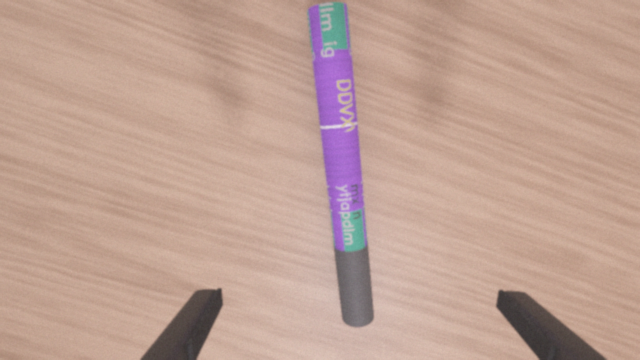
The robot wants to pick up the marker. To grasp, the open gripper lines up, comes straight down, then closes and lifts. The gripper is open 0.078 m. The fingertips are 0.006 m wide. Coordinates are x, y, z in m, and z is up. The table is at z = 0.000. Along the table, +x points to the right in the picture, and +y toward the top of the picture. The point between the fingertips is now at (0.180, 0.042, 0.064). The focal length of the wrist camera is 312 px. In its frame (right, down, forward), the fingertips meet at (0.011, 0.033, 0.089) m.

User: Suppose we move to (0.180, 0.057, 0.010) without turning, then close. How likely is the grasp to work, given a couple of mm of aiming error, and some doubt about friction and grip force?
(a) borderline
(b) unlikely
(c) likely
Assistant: a
